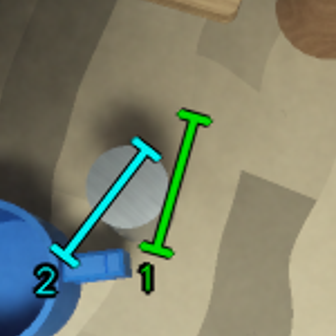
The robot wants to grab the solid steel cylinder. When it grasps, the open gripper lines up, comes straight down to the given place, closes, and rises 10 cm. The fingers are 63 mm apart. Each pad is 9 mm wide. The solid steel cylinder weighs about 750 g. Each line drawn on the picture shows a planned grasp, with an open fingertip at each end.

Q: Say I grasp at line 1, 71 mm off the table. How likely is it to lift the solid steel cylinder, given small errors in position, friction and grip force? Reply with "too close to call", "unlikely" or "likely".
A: unlikely
